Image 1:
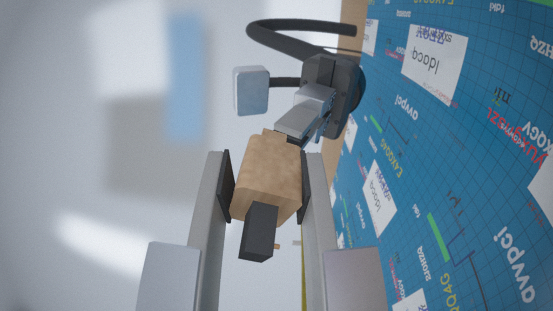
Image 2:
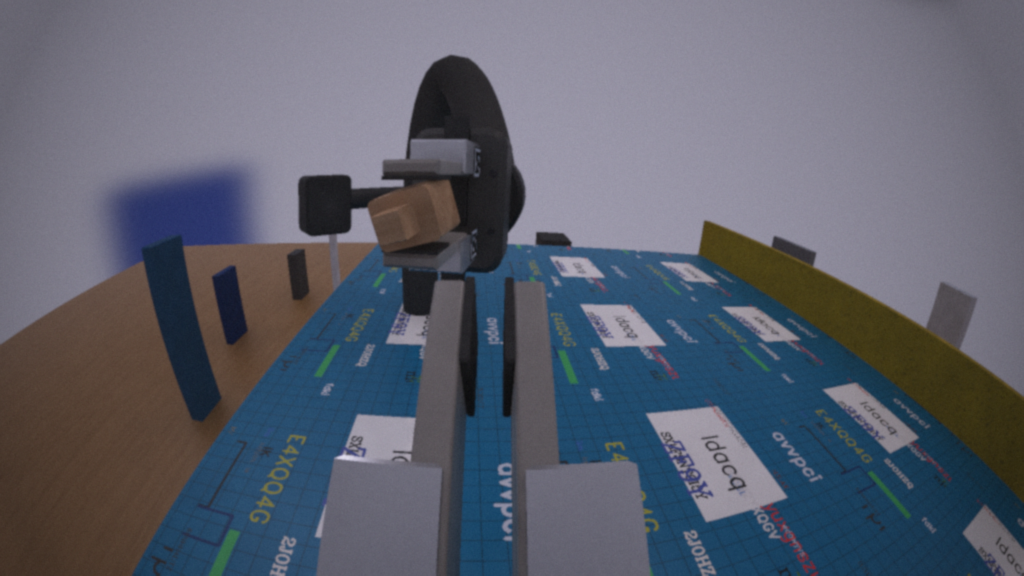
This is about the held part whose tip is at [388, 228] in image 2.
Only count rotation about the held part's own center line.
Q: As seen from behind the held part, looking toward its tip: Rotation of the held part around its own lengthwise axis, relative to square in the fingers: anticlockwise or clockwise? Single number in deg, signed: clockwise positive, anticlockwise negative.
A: 16

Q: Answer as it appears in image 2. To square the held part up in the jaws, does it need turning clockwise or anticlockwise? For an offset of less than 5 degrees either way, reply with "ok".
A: Clockwise

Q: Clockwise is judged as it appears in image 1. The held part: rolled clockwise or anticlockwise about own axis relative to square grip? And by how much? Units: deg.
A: Clockwise, 16 degrees
